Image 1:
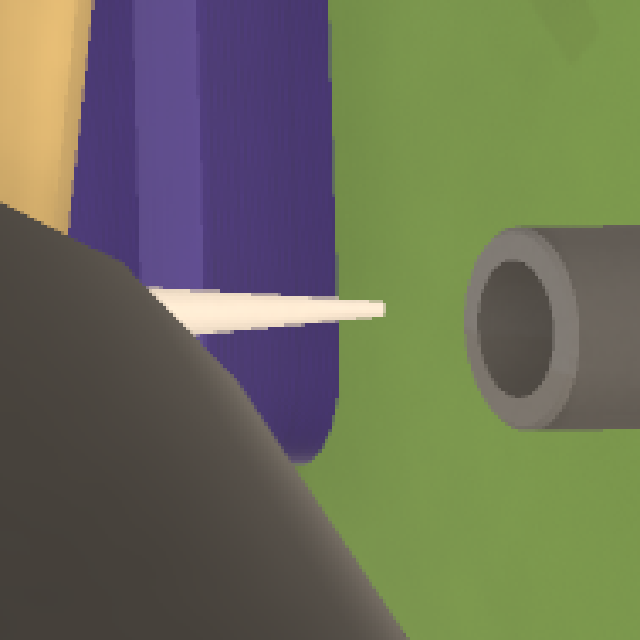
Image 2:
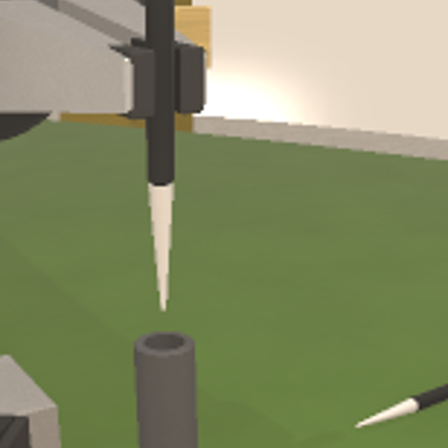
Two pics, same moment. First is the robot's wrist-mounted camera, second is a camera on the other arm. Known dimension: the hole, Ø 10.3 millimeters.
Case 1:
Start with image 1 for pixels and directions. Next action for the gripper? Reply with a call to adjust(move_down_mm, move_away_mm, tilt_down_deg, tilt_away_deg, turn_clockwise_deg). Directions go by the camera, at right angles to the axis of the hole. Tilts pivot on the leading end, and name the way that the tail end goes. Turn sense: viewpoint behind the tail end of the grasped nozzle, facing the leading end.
adjust(1.6, -1.3, 0, 0, 0)
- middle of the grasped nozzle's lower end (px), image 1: (381, 308)
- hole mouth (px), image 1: (514, 328)
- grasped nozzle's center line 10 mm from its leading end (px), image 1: (250, 311)
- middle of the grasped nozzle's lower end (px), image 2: (163, 308)
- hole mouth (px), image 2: (164, 342)
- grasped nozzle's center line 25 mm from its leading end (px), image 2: (161, 208)
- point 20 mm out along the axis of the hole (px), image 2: (161, 264)
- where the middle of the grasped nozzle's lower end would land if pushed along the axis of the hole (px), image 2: (164, 345)
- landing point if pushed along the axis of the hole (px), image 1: (504, 306)

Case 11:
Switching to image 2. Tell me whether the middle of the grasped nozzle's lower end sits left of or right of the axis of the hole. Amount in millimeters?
0.1 mm right
